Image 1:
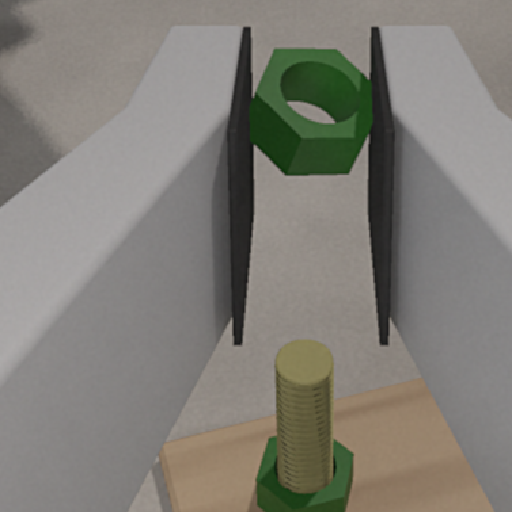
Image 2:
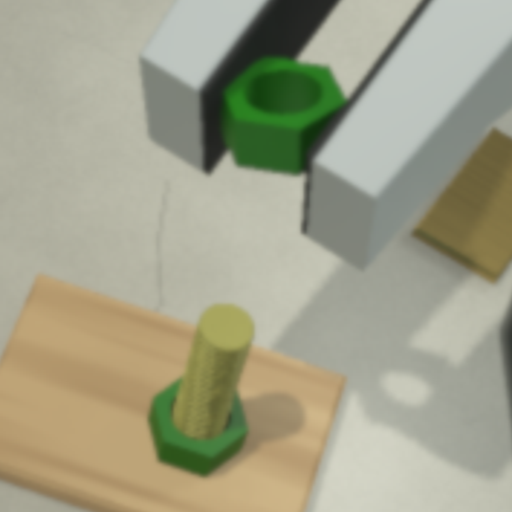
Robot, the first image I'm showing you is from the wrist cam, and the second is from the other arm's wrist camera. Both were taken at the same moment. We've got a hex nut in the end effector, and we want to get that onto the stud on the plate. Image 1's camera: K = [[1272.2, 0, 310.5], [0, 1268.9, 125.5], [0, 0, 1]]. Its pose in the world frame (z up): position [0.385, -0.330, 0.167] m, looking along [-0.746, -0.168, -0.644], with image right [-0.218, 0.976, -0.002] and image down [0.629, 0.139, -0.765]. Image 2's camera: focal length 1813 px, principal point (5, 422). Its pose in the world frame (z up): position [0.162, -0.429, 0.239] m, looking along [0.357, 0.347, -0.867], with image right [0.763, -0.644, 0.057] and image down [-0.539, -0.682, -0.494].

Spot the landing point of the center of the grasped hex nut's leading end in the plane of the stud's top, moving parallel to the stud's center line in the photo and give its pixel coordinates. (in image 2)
(226, 325)

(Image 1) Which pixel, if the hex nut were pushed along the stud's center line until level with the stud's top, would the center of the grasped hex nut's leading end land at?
(304, 360)

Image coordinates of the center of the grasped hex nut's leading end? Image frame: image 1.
(302, 131)

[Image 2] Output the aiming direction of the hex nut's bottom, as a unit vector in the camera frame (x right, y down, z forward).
[0.09, 0.71, 0.69]

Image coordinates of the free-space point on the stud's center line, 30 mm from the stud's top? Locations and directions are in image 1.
(303, 194)

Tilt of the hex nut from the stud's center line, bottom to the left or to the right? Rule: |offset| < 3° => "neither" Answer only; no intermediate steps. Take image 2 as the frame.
Right

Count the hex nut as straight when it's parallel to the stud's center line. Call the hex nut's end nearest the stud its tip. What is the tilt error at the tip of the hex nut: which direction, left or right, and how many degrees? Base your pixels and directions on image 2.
Right, 13°

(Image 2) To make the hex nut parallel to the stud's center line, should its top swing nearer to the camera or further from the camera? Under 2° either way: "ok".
Nearer

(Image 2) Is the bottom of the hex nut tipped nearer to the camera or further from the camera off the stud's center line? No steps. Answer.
Nearer

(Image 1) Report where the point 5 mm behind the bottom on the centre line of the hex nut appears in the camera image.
(315, 102)

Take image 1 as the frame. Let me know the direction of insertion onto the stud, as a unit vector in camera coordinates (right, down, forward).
[0.00, 0.76, 0.64]

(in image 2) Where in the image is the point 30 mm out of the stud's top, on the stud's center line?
(267, 191)

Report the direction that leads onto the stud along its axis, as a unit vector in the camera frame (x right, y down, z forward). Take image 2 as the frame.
[-0.06, 0.49, 0.87]

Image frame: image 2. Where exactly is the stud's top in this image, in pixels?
(226, 325)

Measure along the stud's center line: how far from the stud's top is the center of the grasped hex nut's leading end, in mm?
39.6 mm

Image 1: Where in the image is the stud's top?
(304, 360)

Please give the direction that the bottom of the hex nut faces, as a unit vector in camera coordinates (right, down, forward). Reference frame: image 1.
[-0.28, 0.64, 0.71]

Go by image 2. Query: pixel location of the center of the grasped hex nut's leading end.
(282, 141)

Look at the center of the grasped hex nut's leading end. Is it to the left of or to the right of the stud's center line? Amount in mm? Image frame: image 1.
0.0 mm
